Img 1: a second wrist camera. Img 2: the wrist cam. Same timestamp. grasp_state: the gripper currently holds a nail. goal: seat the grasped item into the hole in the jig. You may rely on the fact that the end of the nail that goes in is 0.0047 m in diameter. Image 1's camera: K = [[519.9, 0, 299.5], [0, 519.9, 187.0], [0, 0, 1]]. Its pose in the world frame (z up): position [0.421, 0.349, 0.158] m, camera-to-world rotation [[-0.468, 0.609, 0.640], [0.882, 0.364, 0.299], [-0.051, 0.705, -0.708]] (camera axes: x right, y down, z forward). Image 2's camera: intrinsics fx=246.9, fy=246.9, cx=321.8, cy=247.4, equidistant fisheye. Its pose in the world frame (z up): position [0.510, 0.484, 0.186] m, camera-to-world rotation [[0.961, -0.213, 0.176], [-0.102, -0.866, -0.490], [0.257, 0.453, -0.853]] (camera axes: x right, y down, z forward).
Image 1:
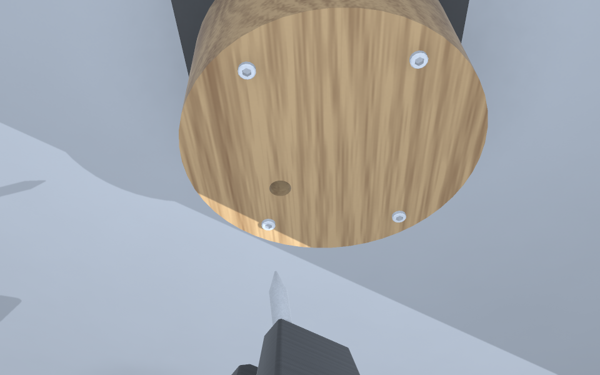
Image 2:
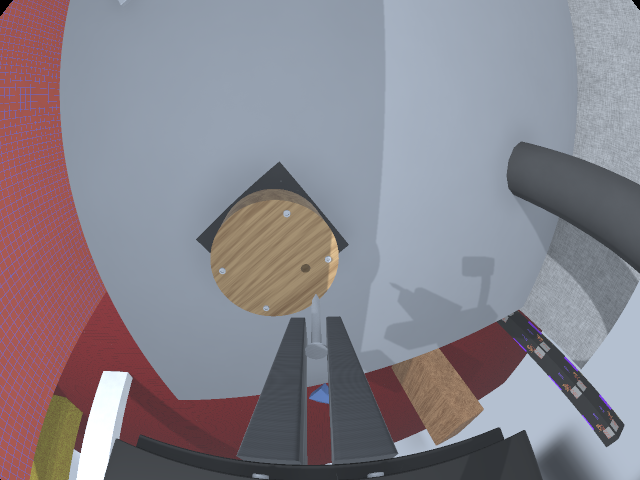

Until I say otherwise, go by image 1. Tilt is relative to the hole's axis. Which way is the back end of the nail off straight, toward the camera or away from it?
Toward the camera, by 9°.
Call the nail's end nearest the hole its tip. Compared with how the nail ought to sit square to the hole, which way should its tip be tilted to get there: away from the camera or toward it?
Toward it
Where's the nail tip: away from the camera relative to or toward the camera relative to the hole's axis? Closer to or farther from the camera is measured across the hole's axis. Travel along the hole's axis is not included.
Away
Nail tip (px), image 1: (275, 271)
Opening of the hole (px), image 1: (280, 188)
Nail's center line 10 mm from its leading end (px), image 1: (279, 300)
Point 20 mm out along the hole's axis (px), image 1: (280, 238)
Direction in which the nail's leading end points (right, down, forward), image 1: [-0.13, -0.58, 0.81]
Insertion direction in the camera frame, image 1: [-0.04, -0.70, 0.71]
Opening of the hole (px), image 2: (305, 268)
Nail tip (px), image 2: (316, 294)
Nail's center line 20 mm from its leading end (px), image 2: (316, 316)
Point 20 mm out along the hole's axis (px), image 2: (310, 283)
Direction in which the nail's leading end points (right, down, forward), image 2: [-0.02, -0.42, 0.91]
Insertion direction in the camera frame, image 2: [-0.20, -0.40, 0.90]
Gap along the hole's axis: 30.7 mm
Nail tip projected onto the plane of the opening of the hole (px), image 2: (307, 269)
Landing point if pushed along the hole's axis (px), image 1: (275, 190)
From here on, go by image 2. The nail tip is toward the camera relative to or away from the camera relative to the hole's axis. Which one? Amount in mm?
1.2 mm away
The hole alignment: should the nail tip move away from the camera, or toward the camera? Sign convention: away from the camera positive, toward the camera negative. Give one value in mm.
-1.2
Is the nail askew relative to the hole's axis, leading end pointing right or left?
Right
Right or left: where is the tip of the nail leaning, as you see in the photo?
right
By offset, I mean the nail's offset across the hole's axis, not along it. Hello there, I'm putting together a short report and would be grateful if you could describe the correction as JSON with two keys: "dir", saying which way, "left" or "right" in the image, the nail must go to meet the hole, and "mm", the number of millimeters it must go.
{"dir": "left", "mm": 1.3}
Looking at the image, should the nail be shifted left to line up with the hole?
Yes
